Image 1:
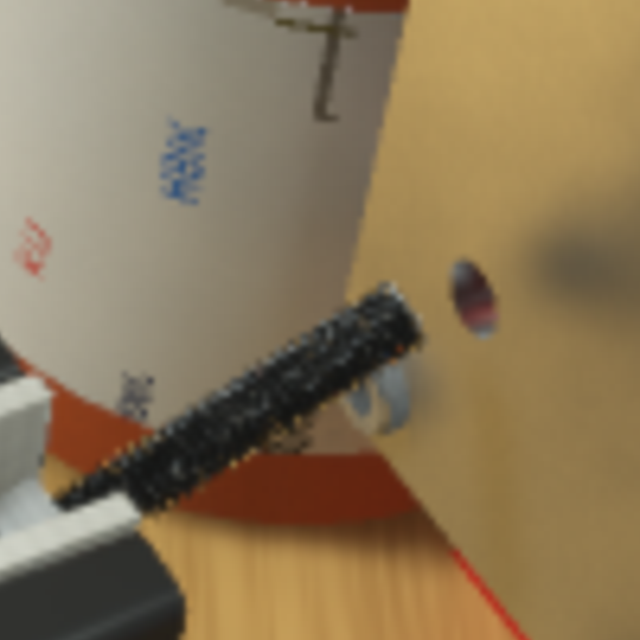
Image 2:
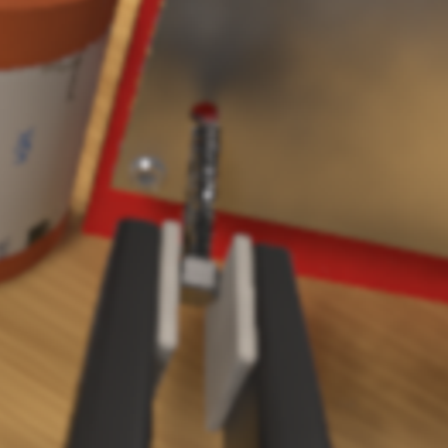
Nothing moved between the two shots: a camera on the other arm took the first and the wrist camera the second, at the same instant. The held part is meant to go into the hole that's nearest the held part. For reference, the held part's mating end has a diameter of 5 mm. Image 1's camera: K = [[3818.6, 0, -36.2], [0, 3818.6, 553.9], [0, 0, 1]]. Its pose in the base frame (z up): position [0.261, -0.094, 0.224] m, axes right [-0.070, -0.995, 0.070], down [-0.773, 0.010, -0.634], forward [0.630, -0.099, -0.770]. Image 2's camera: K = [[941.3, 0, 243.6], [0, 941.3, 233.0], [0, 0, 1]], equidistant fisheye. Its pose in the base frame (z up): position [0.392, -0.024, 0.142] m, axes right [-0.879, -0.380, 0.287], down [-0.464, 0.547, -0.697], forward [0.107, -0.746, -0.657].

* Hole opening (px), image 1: x=473, y=298
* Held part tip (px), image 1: x=405, y=313
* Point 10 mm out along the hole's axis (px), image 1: x=340, y=347
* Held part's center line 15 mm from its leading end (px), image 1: x=205, y=441
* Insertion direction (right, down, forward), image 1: [0.87, -0.33, 0.35]
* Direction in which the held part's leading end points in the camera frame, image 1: [0.84, -0.54, 0.09]
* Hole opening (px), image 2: x=205, y=114
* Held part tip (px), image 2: x=206, y=128
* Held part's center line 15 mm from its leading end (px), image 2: x=199, y=209
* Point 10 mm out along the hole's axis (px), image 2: x=204, y=151
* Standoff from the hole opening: 5.4 mm
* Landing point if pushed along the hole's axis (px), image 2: x=207, y=108
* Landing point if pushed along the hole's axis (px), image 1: x=477, y=286

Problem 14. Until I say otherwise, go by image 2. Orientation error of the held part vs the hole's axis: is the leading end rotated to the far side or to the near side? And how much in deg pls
19 degrees to the near side

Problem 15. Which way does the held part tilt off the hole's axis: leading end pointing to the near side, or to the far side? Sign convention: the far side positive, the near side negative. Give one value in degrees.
-19

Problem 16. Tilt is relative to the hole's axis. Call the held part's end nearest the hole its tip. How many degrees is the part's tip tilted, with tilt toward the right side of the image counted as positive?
4°

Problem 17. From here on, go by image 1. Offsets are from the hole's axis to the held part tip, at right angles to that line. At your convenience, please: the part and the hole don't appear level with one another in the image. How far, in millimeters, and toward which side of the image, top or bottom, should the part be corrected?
Toward the bottom, 0.6 mm

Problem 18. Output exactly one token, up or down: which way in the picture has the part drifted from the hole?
up
